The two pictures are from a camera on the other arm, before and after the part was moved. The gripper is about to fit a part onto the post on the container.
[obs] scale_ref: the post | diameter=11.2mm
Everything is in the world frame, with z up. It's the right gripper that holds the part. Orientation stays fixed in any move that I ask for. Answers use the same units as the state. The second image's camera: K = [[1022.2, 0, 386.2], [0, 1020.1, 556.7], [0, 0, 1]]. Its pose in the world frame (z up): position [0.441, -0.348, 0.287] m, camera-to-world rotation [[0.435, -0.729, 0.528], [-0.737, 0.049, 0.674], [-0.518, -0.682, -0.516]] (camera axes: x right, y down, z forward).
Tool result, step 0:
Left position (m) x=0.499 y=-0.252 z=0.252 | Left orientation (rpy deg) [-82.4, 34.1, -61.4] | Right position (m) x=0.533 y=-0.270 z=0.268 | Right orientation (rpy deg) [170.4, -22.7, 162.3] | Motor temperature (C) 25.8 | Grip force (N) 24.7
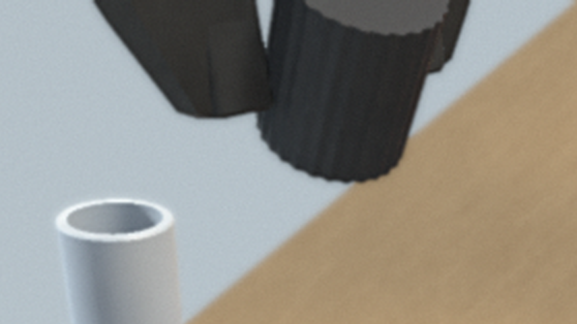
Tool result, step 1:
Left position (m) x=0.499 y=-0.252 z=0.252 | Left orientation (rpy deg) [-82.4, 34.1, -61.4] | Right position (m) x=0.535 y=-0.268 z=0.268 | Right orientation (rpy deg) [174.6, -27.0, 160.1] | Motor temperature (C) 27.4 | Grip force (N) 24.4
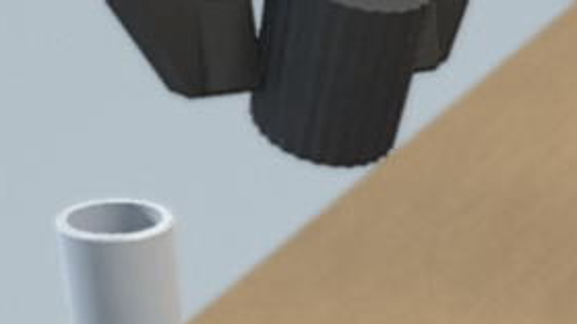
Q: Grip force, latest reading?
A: 24.4 N

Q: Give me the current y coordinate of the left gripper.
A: -0.252

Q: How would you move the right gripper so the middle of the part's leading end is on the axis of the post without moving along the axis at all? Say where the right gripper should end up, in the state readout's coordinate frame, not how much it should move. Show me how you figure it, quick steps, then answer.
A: Now at x=0.535 y=-0.268 z=0.268
Move by x=-0.027 y=0.002 z=0.010
x: 0.535 - 0.027 = 0.508
y: -0.268 + 0.002 = -0.266
z: 0.268 + 0.010 = 0.278
So: x=0.508 y=-0.266 z=0.278
